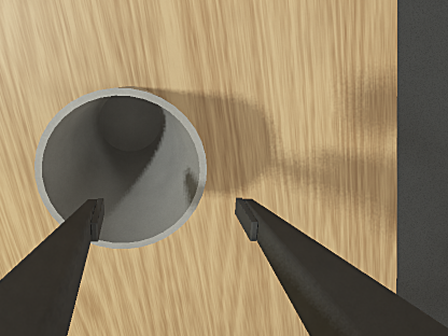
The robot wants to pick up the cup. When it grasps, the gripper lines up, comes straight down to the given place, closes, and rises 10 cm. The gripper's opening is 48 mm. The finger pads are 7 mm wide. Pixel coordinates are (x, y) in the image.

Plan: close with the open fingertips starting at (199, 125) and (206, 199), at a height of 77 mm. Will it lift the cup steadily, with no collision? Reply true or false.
false
